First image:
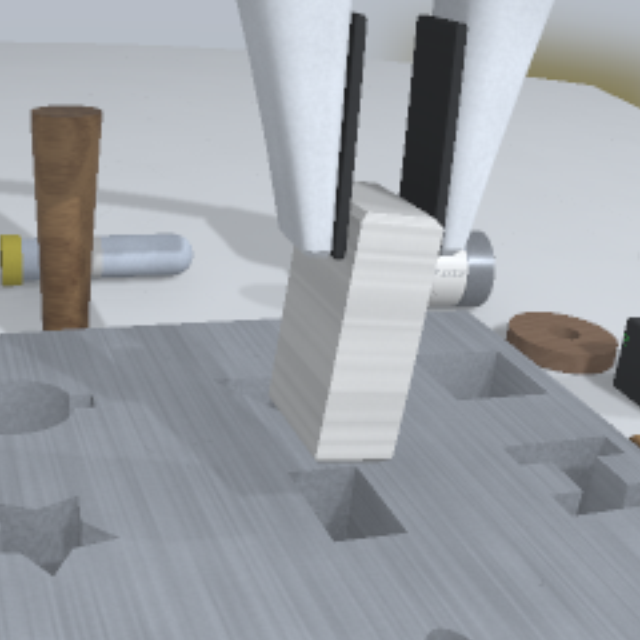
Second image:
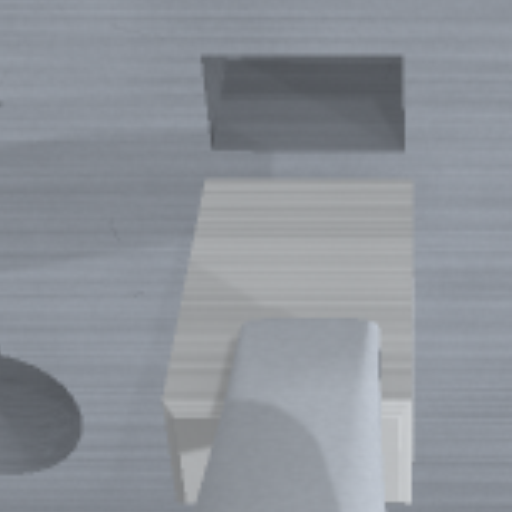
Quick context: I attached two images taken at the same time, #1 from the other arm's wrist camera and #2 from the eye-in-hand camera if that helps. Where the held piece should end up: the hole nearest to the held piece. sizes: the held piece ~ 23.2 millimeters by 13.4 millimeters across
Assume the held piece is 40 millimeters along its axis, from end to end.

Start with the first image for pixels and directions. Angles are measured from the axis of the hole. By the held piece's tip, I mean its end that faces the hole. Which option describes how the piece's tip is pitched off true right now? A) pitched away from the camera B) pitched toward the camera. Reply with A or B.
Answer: B
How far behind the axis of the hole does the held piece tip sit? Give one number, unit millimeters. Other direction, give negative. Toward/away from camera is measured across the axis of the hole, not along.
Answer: -3.7
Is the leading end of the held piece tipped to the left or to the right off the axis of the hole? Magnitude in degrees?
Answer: Left, 4°
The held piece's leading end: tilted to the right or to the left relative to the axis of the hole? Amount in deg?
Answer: Left, 4°
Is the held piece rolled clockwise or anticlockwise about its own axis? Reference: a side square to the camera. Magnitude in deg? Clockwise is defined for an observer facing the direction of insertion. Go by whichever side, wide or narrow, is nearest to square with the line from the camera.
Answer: Anticlockwise, 26°
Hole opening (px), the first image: (345, 501)
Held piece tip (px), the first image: (326, 432)
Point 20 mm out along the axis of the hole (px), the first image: (359, 399)
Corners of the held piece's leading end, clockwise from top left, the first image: (275, 404), (333, 405), (380, 461), (318, 462)
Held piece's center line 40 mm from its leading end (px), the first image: (372, 199)
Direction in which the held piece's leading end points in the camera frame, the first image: [-0.13, 0.89, 0.44]
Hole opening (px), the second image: (305, 104)
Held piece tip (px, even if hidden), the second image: (312, 223)
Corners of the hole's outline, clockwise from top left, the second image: (200, 54), (403, 55), (404, 151), (211, 151)
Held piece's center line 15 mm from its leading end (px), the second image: (305, 301)
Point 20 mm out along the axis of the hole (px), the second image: (295, 209)
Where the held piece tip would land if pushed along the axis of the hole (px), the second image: (318, 145)
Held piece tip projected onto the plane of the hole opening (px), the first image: (317, 508)
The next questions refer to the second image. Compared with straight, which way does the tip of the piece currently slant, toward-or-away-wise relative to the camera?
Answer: Away from the camera
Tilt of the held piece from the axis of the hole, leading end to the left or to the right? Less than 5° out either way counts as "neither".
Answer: neither
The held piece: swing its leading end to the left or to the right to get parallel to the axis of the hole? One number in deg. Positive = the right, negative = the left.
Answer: -1
